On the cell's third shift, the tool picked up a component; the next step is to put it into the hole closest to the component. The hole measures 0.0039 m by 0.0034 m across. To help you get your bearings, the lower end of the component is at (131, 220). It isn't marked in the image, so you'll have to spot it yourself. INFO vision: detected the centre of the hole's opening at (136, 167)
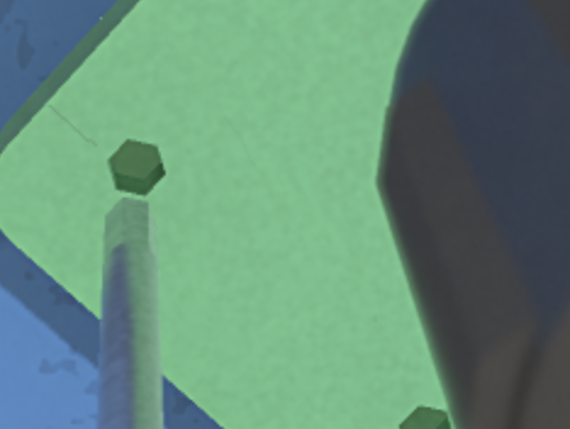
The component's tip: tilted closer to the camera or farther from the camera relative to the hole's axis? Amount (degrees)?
Farther, 1 degree
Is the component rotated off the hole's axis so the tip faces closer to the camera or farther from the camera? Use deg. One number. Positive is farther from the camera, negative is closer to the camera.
1
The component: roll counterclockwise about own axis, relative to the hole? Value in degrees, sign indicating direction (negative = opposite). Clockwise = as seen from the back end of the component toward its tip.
2
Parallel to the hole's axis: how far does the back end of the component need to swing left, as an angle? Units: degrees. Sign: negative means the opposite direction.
-1
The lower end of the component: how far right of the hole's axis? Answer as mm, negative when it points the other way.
-0.5
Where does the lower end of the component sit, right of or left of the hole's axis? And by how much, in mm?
Left, 0.5 mm
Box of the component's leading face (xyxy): [105, 196, 156, 244]
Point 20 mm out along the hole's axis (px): (140, 262)
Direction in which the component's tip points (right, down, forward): [0.01, -0.45, 0.89]
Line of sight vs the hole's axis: 16 degrees
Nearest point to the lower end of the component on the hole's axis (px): (138, 216)
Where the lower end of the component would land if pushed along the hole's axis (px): (129, 172)
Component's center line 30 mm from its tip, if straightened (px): (136, 392)
